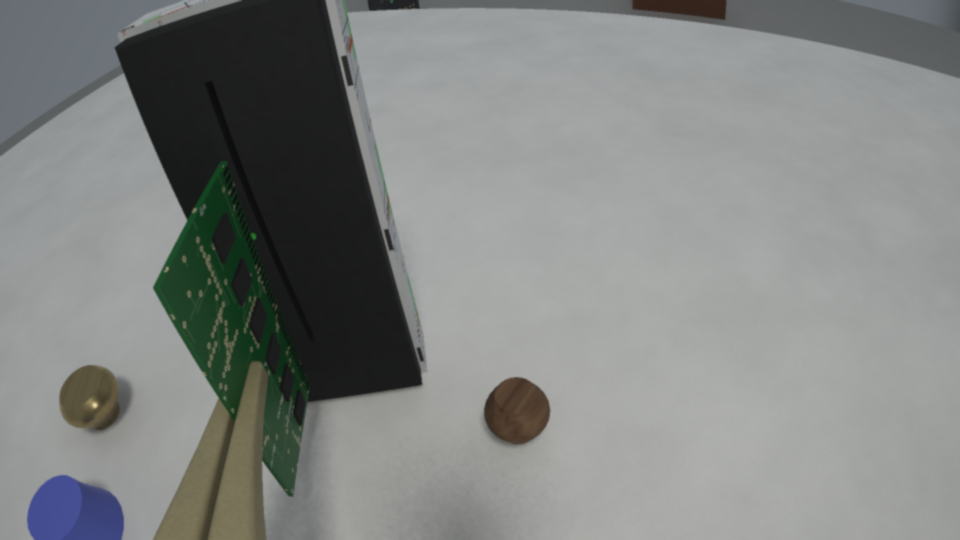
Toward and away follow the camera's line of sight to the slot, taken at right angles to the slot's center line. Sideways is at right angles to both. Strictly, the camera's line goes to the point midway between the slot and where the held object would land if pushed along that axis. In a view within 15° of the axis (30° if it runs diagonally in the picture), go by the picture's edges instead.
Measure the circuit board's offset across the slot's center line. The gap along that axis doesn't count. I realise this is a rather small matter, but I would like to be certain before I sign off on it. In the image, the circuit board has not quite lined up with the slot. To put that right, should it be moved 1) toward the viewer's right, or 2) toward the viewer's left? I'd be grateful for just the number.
2

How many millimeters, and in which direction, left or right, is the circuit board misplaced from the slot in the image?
5.5 mm, right

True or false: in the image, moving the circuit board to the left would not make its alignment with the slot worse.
True

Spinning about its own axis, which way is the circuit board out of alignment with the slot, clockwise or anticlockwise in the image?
It's out clockwise.

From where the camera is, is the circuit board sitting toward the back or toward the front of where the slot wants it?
back

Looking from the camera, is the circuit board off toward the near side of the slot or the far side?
Far side

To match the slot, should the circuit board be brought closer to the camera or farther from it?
Closer

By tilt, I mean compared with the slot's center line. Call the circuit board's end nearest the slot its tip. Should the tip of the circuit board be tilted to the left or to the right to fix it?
The tip should be tilted to the left.

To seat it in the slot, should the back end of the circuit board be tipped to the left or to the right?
right

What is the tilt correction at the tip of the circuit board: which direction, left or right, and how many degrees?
Left, 4°

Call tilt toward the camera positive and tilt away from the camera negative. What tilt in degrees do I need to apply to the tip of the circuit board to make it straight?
-5°

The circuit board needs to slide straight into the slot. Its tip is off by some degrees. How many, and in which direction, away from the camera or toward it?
5 degrees, toward the camera.
